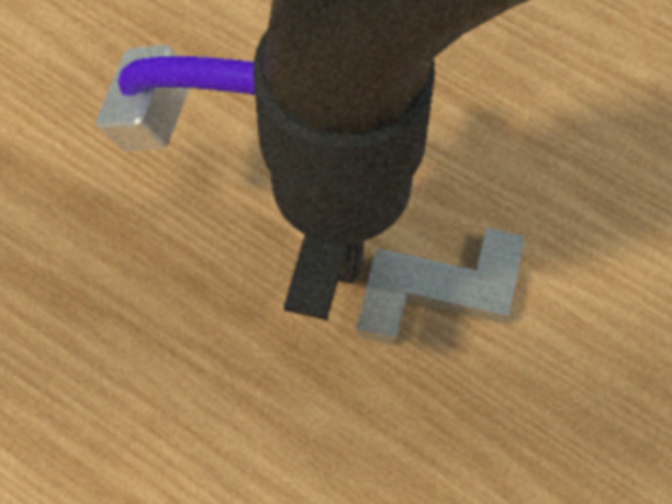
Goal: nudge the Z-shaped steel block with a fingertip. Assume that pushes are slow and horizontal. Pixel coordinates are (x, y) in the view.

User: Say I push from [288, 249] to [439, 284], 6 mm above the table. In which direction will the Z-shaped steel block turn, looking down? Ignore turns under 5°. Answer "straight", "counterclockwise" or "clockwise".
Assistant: straight
